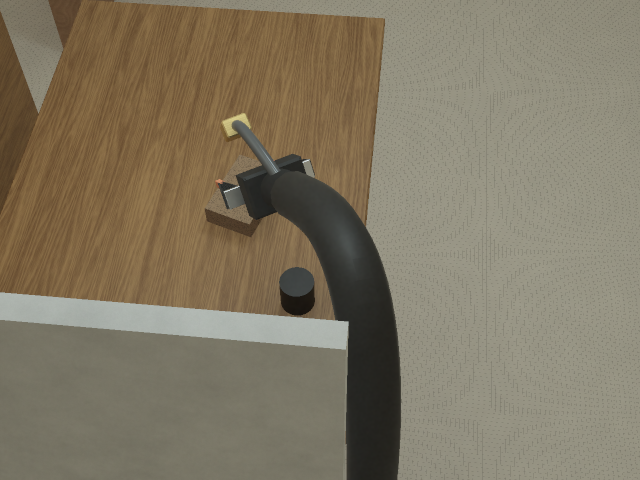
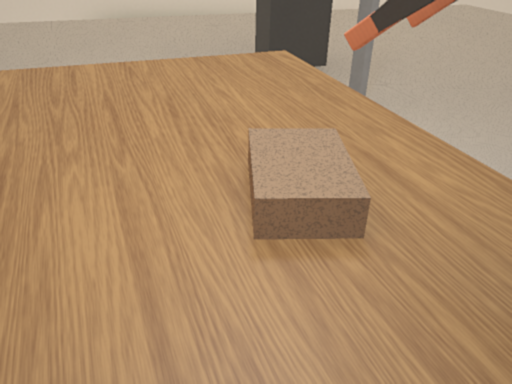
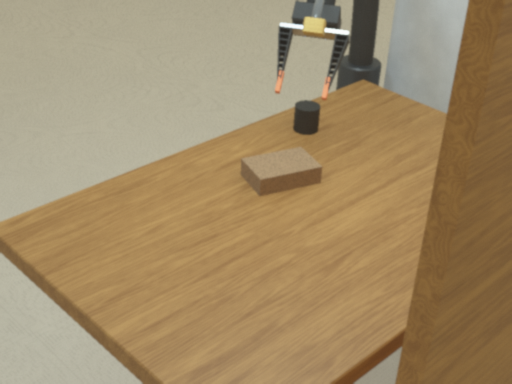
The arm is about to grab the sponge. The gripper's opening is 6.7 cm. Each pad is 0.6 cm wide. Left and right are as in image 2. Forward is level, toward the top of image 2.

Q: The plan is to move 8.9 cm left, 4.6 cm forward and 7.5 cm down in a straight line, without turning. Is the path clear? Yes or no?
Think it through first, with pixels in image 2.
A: Path of the gripper's tip: (384, 29) to (220, 127)
Height above the table: 12.5 cm to 5.0 cm
Nothing is in the way.
Answer: Yes
